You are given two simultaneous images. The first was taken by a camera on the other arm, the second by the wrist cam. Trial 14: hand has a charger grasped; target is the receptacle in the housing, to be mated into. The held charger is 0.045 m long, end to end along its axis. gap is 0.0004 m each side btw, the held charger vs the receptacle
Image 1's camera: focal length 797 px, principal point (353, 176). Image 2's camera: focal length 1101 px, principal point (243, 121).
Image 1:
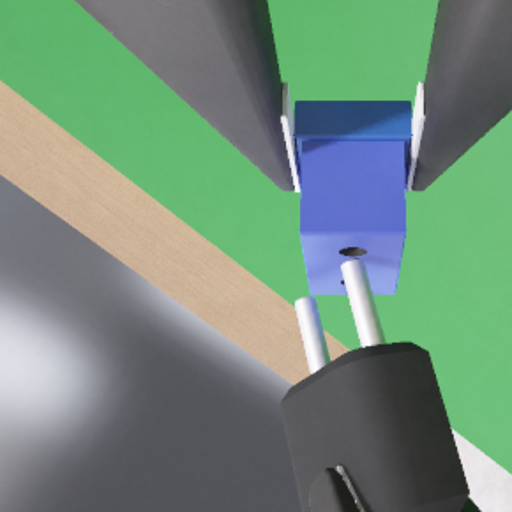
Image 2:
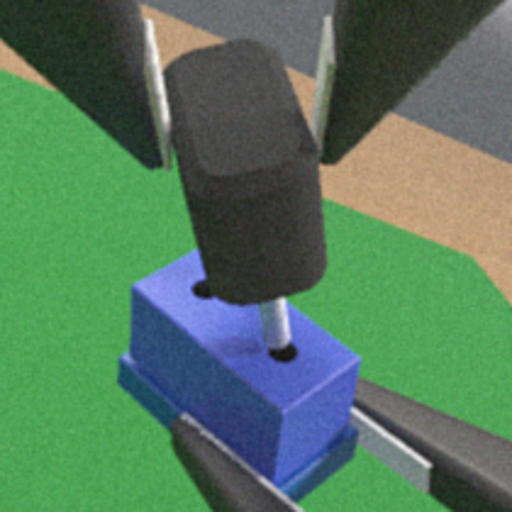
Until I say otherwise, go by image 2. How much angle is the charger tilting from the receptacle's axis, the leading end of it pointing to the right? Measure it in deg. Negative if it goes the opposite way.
9.3
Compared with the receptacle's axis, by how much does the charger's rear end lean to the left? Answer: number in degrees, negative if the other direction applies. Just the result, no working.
9.3
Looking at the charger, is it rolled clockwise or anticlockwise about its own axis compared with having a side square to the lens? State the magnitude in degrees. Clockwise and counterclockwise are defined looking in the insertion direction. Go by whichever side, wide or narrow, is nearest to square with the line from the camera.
anticlockwise, 6.6°
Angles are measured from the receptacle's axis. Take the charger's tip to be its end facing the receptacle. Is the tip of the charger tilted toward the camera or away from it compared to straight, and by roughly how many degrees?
Away from the camera, 10.9°
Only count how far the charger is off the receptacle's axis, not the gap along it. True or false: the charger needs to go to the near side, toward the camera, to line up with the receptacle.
True
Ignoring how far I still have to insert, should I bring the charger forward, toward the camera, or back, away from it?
I should bring it forward.
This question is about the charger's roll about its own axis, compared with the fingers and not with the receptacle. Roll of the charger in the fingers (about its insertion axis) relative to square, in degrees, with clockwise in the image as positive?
-12.0°
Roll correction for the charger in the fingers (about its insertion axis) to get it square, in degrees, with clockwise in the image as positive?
12.0°
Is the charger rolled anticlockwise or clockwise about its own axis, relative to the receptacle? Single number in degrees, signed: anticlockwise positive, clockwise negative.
-30.9
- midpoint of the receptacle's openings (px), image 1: (353, 268)
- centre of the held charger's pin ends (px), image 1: (327, 281)
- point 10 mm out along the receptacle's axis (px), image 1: (353, 319)
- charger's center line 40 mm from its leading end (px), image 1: (381, 499)
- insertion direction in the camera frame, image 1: [0.00, -0.91, 0.41]
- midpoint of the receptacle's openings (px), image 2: (242, 319)
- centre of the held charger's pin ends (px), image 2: (263, 294)
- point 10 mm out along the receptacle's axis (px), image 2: (247, 275)
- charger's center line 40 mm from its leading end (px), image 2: (237, 129)
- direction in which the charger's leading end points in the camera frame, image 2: [0.11, 0.71, 0.69]
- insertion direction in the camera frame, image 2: [-0.07, 0.82, 0.56]
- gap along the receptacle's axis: 2.5 mm
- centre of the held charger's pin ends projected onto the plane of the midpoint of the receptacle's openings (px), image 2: (261, 305)
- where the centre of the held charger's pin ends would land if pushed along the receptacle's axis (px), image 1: (327, 268)
